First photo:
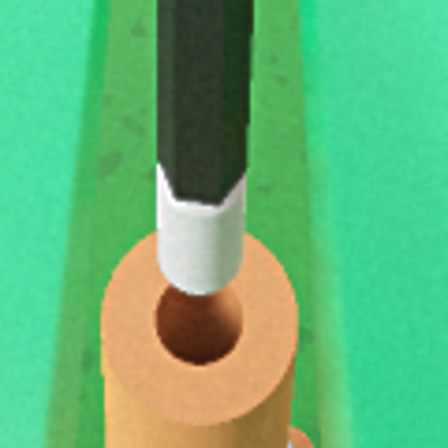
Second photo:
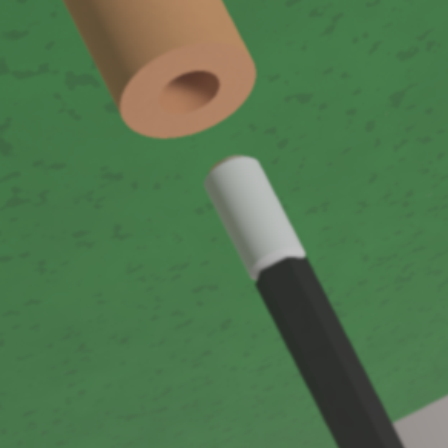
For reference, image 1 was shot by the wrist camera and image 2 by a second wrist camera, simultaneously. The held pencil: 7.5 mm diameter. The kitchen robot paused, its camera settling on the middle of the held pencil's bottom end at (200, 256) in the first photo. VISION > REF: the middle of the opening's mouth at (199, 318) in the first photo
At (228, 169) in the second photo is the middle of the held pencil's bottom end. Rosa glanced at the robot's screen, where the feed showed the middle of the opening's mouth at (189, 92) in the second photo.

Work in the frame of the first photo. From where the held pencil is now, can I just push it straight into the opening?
Yes. It's lined up and straight, so push it straight in.
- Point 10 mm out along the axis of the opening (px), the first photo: (200, 263)
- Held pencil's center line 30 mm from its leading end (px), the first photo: (203, 61)
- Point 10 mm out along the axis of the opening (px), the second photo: (224, 160)
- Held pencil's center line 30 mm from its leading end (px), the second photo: (335, 377)
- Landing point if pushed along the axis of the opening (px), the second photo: (189, 92)
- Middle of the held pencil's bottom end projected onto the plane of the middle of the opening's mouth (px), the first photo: (199, 318)
